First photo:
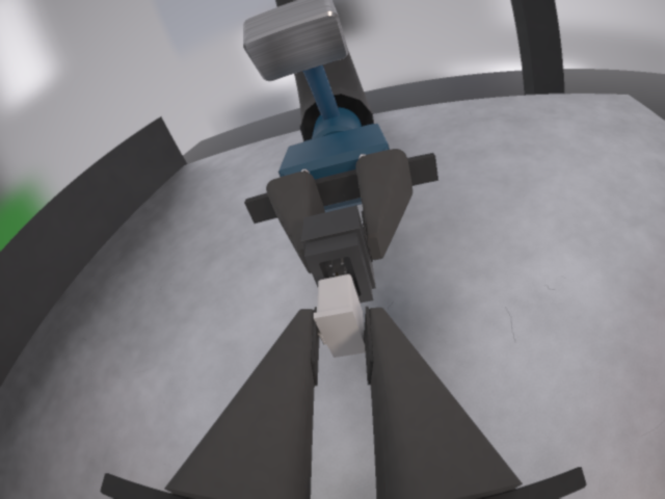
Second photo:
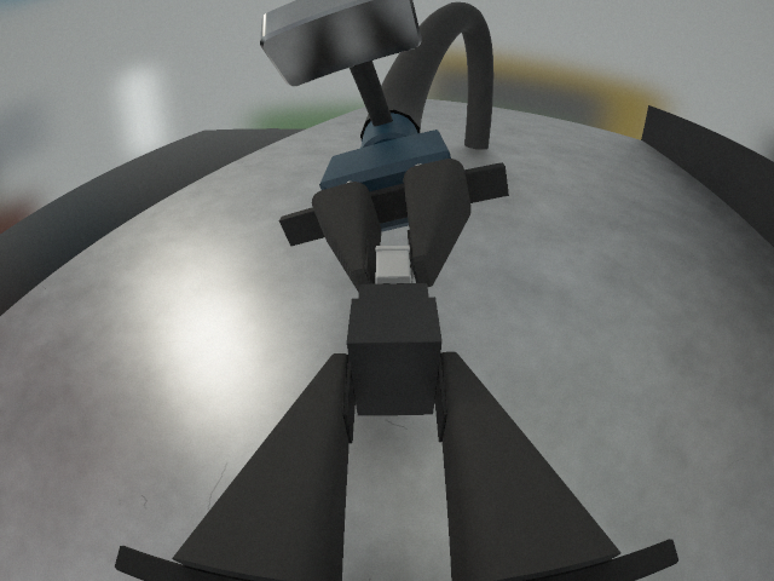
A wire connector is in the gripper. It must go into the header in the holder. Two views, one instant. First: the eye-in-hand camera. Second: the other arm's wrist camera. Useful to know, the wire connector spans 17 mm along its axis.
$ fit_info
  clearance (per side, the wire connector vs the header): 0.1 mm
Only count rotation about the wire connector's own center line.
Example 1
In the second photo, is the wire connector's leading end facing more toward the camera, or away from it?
Toward
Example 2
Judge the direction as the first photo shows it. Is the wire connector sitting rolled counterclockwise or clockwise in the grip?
Counterclockwise
